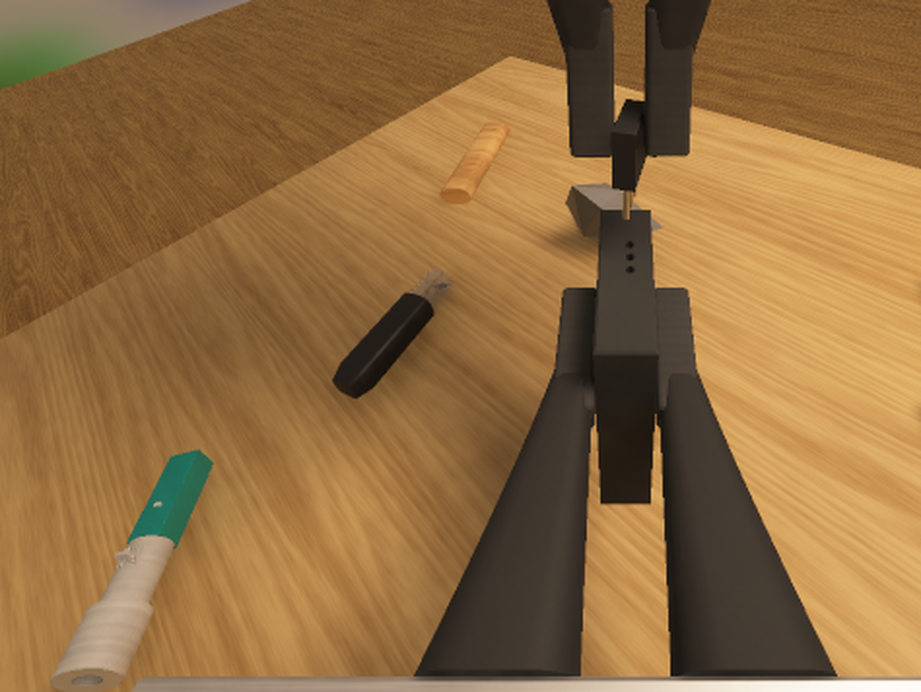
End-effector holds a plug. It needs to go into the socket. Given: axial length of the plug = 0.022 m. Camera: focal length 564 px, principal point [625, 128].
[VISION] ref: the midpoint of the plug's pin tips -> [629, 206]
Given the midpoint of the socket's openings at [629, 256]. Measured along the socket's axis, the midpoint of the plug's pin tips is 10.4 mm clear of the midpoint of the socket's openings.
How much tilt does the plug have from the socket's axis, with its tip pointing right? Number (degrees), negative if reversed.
0
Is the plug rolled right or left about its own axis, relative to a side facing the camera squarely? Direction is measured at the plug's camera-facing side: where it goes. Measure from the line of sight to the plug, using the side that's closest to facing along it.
Left
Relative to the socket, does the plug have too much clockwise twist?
Yes.
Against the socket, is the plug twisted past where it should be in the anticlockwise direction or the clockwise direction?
clockwise
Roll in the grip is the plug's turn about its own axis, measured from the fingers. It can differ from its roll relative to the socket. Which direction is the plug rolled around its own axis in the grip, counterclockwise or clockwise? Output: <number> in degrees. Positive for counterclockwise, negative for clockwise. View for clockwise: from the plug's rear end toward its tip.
-13
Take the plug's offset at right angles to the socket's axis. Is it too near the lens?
No
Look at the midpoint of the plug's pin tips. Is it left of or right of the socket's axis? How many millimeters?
0.1 mm left
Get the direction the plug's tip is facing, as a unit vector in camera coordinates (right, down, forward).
[0.00, 0.83, 0.56]
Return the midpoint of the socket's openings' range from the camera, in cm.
12.2 cm
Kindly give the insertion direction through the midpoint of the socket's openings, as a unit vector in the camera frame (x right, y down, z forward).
[0.00, 0.83, 0.55]
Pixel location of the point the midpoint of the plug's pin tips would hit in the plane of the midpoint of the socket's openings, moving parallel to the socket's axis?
[629, 242]
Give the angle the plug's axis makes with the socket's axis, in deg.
0
